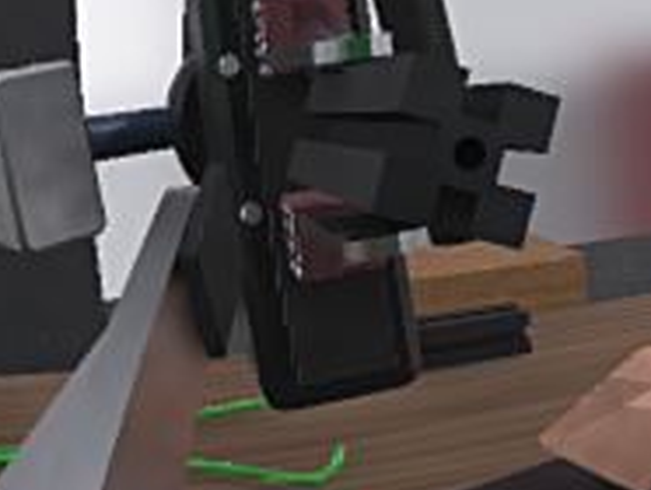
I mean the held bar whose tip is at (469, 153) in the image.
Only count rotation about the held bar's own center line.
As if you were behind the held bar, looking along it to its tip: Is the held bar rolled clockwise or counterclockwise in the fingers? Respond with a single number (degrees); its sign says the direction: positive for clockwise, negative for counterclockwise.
-24.7
